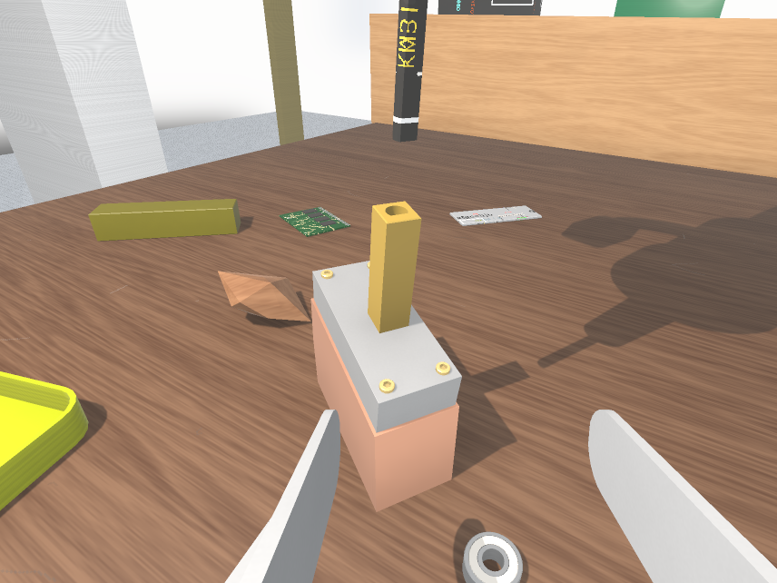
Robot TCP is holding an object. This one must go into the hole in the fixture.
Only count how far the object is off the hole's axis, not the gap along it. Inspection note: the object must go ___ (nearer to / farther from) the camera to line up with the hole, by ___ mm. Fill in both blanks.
Farther from, 1.4 mm
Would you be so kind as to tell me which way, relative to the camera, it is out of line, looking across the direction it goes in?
Toward the camera
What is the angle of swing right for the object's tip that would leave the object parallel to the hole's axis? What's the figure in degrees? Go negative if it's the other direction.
-1
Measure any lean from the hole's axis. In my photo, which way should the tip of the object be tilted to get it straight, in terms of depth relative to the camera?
Away from the camera
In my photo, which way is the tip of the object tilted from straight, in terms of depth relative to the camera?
Toward the camera
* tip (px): [404, 139]
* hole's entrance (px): [396, 211]
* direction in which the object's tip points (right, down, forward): [-0.08, 0.84, 0.53]
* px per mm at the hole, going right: 2.8
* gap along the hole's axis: 26.5 mm
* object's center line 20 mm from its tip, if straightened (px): [410, 71]
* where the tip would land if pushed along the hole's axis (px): [398, 213]
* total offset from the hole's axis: 1.6 mm
